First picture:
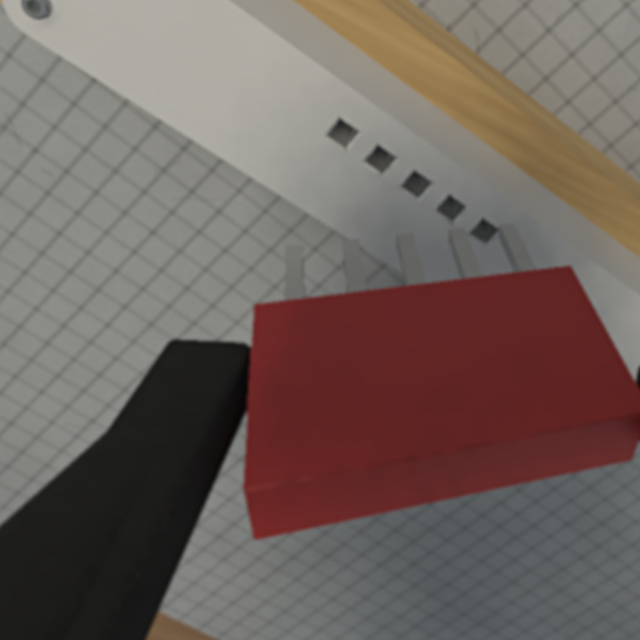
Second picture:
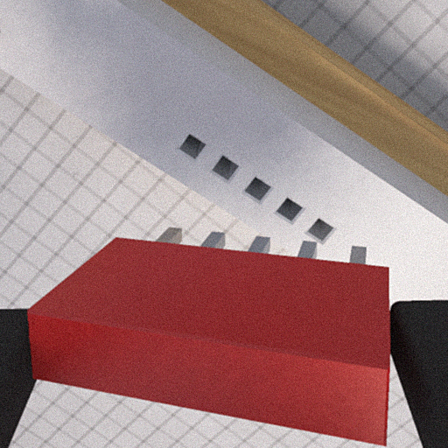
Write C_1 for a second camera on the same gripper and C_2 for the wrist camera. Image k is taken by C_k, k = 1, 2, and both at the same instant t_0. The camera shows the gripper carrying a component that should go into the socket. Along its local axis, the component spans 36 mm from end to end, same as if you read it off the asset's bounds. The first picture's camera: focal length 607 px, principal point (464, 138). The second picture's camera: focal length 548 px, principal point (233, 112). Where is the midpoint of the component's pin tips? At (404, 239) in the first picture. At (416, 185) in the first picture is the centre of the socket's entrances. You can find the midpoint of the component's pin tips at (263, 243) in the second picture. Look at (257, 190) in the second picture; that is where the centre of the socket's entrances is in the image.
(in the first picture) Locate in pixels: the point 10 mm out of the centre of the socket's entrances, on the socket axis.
(414, 213)

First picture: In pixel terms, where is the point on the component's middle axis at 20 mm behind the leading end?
(430, 346)

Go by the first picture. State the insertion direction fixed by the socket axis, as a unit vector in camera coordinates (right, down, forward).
[-0.04, -0.38, 0.92]

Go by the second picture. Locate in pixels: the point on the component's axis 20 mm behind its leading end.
(232, 300)

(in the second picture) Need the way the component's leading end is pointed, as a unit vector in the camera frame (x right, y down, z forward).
[0.26, -0.17, 0.95]

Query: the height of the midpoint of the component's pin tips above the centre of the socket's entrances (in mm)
19 mm

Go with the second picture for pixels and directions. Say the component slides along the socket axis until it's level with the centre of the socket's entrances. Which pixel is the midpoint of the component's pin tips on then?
(263, 192)

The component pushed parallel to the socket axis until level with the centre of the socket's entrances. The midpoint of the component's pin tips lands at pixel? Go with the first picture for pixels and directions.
(409, 183)

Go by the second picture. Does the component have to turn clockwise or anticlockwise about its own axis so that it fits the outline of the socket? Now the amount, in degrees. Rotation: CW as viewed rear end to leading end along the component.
Clockwise, 36 degrees

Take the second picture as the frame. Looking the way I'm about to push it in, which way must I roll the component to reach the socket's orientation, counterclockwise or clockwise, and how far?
Clockwise, 36°.

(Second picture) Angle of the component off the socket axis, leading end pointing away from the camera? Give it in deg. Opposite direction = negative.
9

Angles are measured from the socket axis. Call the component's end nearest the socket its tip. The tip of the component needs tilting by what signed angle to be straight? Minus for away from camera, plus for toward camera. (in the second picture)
+9°

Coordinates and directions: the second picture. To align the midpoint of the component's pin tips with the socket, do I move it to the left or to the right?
Left

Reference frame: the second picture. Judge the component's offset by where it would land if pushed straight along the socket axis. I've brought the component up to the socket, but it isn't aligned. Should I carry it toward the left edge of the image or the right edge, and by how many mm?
The left edge, 1 mm

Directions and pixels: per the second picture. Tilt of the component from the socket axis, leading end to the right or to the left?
Right

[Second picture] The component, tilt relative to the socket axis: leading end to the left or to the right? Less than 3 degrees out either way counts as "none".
Right
